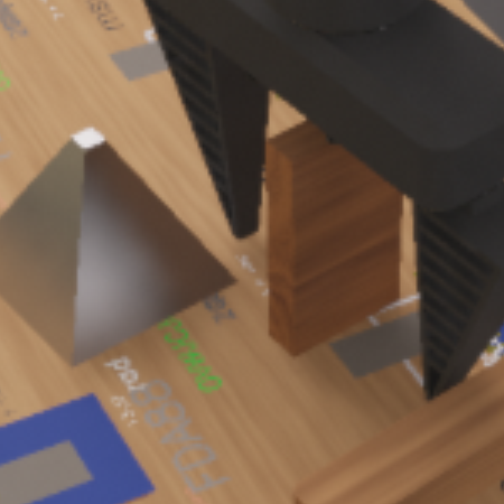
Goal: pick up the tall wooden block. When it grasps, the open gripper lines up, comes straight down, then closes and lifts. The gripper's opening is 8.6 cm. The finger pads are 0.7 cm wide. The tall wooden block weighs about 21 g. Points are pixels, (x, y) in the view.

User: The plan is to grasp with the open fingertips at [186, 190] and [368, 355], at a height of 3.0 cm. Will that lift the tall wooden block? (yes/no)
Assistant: yes
